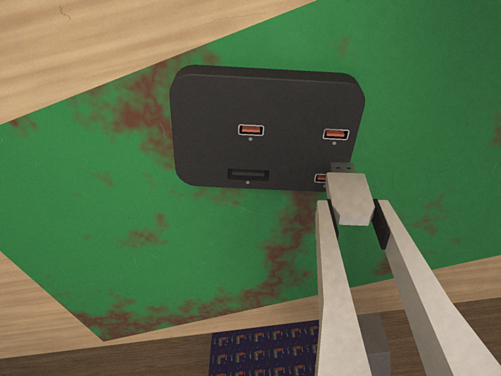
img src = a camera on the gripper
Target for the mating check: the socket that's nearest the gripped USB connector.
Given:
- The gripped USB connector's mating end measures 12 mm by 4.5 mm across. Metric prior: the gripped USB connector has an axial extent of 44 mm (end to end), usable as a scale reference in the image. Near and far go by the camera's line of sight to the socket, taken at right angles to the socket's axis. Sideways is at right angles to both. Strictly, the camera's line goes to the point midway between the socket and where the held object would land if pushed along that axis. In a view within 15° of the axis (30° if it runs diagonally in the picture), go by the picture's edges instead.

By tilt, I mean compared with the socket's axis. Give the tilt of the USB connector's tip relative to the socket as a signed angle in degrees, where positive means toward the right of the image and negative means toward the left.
+2°
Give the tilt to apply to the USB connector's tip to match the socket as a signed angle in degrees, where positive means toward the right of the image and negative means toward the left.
-2°
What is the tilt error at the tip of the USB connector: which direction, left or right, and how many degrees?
Right, 2°
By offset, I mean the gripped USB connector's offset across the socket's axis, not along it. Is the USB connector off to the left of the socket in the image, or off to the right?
It's off to the left.
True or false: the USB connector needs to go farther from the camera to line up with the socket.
False
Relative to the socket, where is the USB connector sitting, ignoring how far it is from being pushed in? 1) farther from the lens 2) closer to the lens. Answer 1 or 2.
1
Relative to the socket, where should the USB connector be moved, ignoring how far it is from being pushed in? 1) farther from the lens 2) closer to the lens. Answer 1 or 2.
2
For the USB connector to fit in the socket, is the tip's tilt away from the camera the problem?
Yes
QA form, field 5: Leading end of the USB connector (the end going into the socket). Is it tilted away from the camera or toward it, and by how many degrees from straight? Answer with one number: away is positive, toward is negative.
5°
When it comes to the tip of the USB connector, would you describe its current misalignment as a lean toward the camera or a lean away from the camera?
Away
